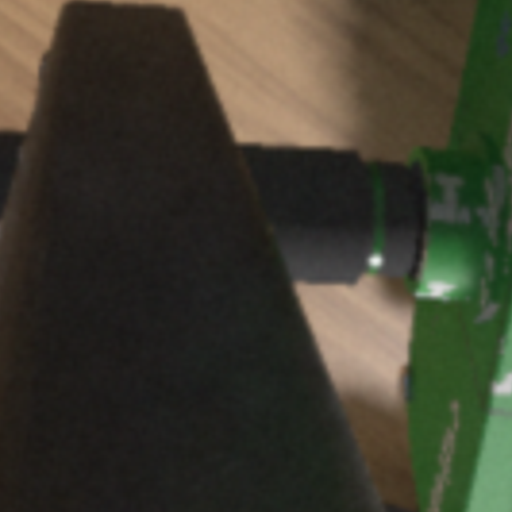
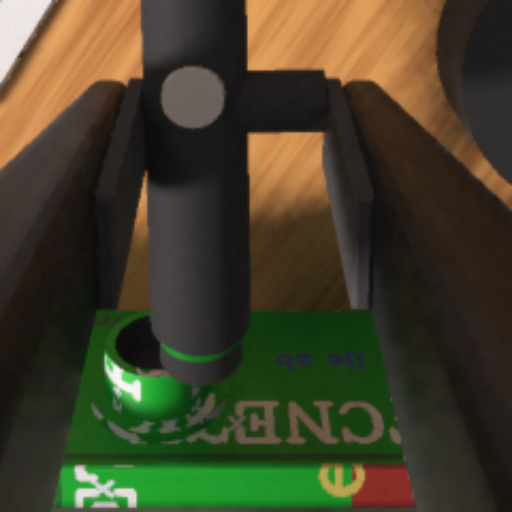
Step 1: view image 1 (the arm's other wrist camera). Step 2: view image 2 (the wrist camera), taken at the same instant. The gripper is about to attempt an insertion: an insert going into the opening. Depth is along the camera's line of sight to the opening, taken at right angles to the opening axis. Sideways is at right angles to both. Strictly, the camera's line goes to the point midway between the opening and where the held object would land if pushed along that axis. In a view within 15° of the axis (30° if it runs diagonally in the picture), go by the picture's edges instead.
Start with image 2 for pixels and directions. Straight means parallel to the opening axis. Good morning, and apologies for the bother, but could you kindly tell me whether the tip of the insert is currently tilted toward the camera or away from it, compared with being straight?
Away

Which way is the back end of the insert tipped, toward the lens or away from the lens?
Toward the lens

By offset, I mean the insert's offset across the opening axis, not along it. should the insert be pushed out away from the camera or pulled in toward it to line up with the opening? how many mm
pushed out away from the camera, 8 mm

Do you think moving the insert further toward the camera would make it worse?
Yes

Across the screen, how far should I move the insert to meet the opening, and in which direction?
6 mm to the left

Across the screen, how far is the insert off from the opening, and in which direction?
6 mm to the right
